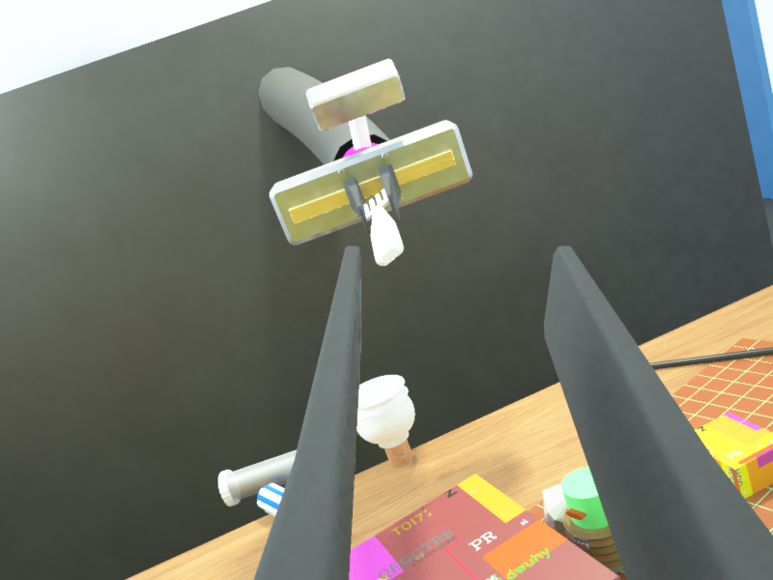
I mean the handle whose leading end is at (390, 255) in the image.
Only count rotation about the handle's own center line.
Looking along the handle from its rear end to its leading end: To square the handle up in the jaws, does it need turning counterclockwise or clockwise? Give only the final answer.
counterclockwise
